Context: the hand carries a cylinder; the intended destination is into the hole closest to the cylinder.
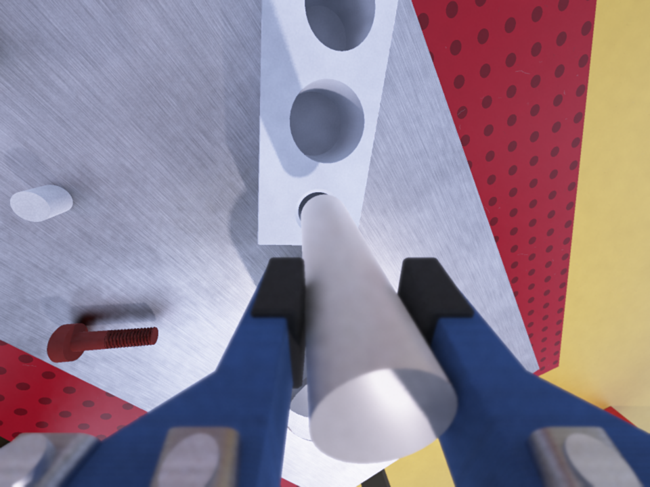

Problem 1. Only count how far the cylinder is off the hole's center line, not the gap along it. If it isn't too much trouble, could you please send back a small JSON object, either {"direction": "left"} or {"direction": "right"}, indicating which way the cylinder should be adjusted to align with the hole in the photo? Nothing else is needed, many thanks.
{"direction": "right"}
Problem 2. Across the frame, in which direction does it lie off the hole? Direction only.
left
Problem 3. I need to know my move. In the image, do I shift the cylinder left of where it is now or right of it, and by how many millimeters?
Right of it, 1.4 mm
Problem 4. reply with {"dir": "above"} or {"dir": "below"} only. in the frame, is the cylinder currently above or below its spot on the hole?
{"dir": "above"}
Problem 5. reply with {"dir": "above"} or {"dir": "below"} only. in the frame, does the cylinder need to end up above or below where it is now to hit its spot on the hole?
{"dir": "below"}
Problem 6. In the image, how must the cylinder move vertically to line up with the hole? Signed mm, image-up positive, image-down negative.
-4.2 mm
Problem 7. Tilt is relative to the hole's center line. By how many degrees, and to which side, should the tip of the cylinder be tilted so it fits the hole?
7° to the left
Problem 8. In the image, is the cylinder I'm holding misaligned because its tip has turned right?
Yes
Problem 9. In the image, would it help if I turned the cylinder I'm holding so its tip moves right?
No
